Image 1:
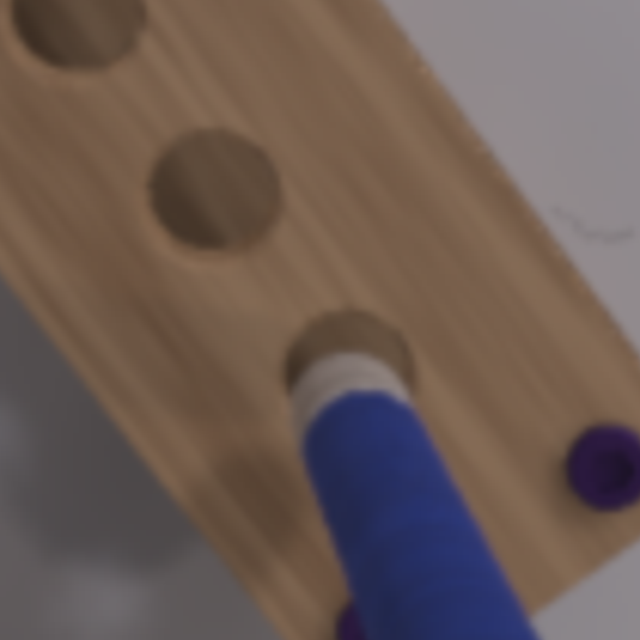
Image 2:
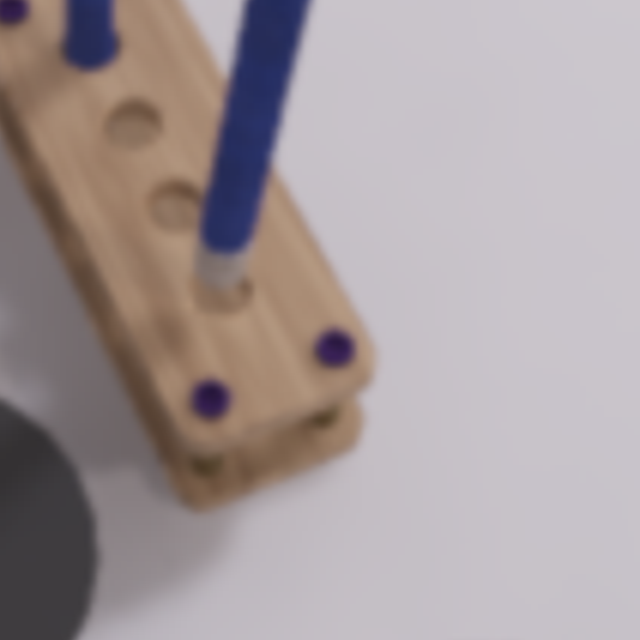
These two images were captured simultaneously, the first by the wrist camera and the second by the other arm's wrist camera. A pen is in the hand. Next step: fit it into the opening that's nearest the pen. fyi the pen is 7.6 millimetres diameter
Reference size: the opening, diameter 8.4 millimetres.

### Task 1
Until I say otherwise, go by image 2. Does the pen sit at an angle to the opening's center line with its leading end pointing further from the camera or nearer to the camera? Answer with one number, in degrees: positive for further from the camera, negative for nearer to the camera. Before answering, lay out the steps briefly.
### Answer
Leading end at (218,266)
50 mm back along its center line: (260,77)
If it were straight, that would be at (232,70)
The difference has a component of 4.6 px nearer to the camera
At about 7.17 px/mm, that's 4.6 / 7.17 = 0.6 mm
Its back end leans asin(0.6 / 50) = 1° that way, so its leading end points further from the camera
Answer: +1
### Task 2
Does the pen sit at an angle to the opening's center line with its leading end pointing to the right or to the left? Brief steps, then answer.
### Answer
Leading end at (218,266)
50 mm back along its center line: (260,77)
If it were straight, that would be at (232,70)
The difference has a component of 28.6 px to the right
At about 8.5 px/mm, that's 28.6 / 8.5 = 3.4 mm
Its back end leans asin(3.4 / 50) = 4° that way, so its leading end points to the left
Answer: left
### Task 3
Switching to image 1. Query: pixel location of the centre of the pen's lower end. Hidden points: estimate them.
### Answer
(346,408)
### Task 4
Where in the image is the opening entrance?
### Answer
(345,379)
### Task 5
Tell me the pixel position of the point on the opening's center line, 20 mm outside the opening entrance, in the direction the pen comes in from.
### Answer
(358,454)
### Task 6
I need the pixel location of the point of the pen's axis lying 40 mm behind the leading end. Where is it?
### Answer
(430,594)
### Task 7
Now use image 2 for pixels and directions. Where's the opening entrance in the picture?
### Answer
(218,289)
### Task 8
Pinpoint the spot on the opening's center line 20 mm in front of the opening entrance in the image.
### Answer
(223,221)
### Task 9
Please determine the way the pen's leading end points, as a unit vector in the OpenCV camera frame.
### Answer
[-0.04, 0.46, 0.89]
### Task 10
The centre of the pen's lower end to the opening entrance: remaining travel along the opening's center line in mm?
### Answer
7.3 mm
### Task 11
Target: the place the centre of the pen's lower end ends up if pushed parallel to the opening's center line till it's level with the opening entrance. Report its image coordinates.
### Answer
(217,290)
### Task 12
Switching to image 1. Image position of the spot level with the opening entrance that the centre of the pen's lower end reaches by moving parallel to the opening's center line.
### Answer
(342,383)
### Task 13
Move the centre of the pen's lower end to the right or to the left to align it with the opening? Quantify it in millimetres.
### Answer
right, 0.2 mm
